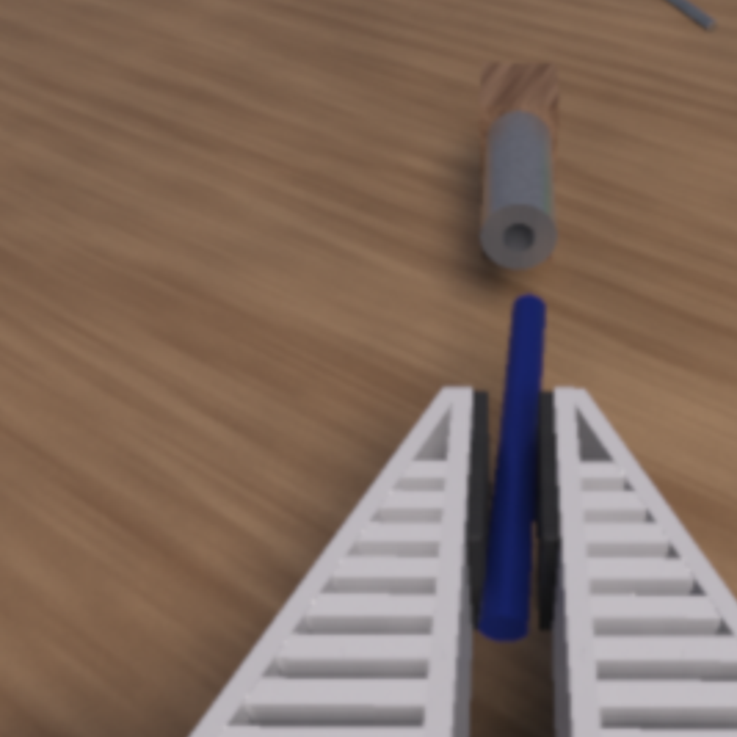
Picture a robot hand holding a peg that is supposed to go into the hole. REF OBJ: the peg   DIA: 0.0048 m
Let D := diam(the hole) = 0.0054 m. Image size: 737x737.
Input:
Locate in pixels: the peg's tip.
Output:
(529, 308)
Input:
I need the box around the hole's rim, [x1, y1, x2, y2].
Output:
[502, 223, 535, 251]
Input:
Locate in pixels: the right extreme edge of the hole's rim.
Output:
(535, 237)
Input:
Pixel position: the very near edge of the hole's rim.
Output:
(518, 223)
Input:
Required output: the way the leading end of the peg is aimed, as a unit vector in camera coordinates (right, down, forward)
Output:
[0.07, -0.73, 0.68]
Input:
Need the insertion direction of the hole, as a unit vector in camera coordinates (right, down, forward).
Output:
[0.01, -0.74, 0.67]
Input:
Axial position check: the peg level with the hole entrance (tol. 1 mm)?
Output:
No
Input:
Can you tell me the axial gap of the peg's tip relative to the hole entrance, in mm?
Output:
25.0 mm
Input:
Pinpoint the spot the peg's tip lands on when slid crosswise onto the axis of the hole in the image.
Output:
(519, 339)
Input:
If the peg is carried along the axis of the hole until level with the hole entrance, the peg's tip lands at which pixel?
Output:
(527, 207)
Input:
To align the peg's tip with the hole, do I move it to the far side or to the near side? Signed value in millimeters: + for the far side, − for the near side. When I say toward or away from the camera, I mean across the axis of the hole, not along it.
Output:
+5.6
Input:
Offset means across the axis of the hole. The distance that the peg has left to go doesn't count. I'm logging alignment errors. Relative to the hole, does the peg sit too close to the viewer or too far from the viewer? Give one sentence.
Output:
It sits too close to the viewer.
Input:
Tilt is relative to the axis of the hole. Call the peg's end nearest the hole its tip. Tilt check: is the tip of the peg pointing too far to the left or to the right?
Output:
right
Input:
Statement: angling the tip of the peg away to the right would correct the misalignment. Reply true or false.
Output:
false
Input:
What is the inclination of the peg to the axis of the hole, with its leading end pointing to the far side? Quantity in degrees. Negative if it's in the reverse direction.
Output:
+1.3
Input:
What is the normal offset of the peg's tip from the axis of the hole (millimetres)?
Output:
5.7 mm
